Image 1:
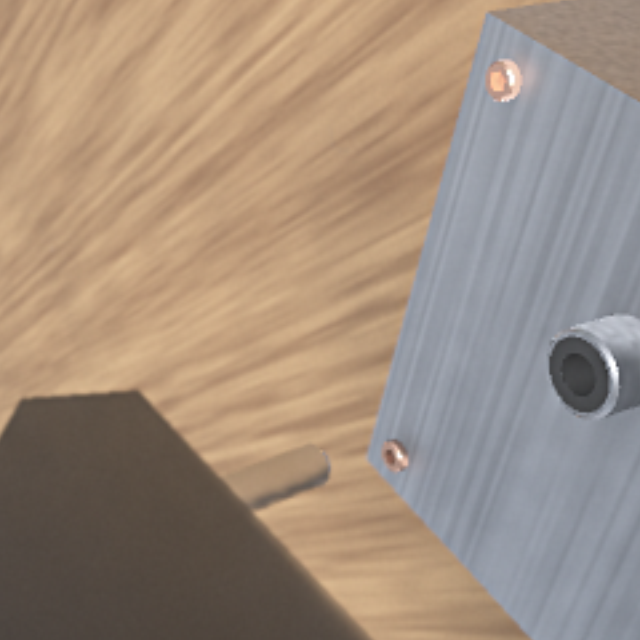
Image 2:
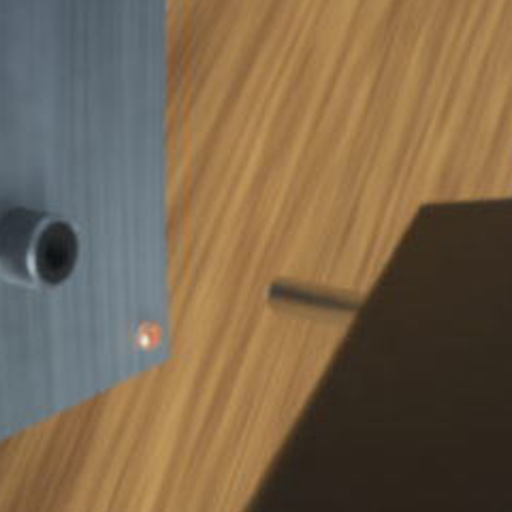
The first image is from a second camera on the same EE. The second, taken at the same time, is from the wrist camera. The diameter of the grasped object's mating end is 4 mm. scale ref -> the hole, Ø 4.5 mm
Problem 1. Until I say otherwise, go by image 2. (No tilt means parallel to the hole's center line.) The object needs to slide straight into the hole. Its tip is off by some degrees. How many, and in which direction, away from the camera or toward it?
4 degrees, away from the camera.

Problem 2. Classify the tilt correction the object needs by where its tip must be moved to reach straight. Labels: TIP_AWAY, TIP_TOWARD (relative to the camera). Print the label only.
TIP_TOWARD

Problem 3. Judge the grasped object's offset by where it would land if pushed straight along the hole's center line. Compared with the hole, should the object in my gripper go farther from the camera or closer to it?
It should go farther from the camera.

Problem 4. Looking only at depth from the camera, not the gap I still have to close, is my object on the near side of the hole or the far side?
It's on the near side.
